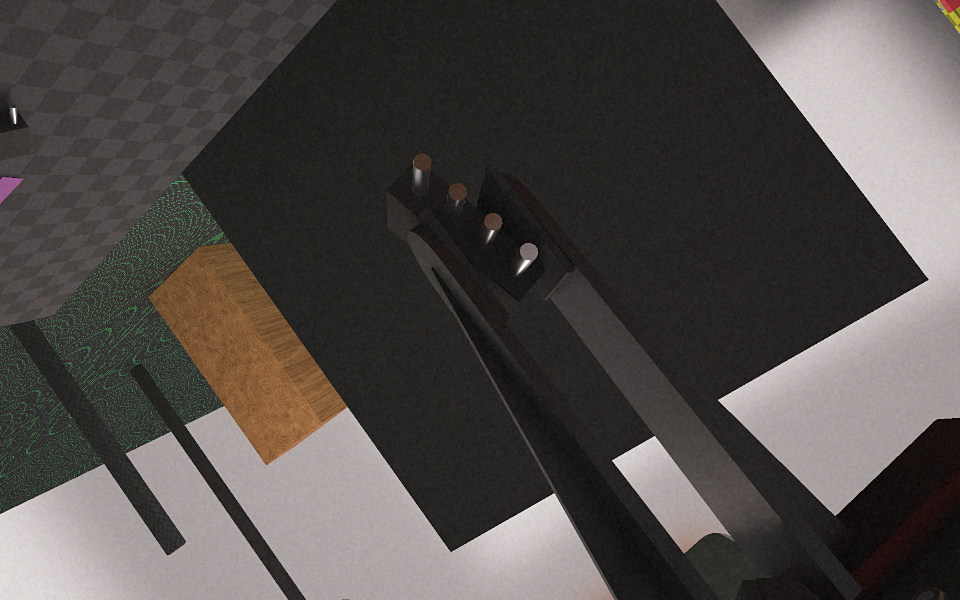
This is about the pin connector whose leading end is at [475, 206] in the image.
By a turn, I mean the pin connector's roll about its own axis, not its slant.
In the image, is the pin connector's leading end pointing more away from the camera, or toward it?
Toward
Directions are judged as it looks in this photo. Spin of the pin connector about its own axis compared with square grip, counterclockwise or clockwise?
Counterclockwise
